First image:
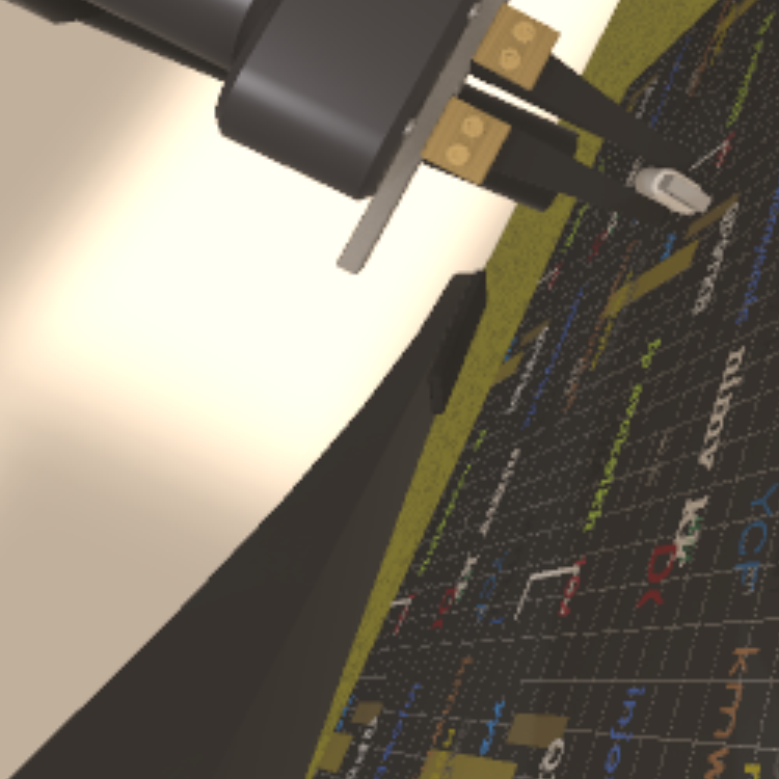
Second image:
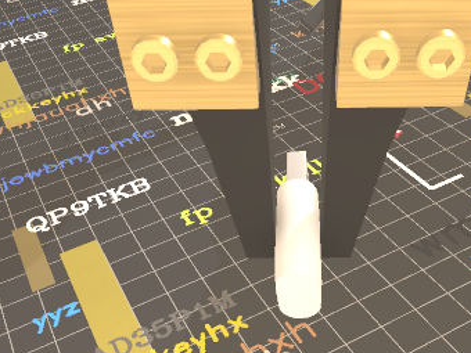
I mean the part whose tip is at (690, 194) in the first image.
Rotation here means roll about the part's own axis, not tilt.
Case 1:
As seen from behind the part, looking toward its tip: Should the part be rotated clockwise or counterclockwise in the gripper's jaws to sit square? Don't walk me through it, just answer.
clockwise
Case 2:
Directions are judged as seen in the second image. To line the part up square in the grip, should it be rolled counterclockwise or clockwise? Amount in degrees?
clockwise, 5°
